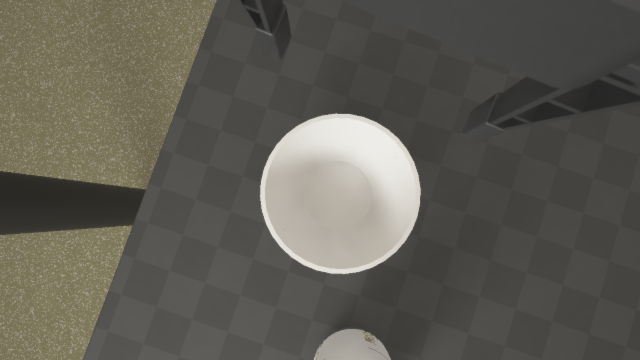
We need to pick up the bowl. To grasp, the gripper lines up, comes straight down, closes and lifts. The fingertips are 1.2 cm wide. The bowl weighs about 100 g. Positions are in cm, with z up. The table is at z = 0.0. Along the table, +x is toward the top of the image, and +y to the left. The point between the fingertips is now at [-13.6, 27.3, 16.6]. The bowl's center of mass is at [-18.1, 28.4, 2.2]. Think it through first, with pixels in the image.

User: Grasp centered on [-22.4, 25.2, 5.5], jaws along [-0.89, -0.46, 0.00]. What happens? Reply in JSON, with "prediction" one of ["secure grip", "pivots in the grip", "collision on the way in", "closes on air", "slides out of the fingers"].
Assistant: Open fingertips: [354, 193] and [414, 306]
Their height above the table: 5.5 cm
Way in: clear.
Between the pads: nothing. They close 0.5 cm short of it.
Answer: {"prediction": "closes on air"}
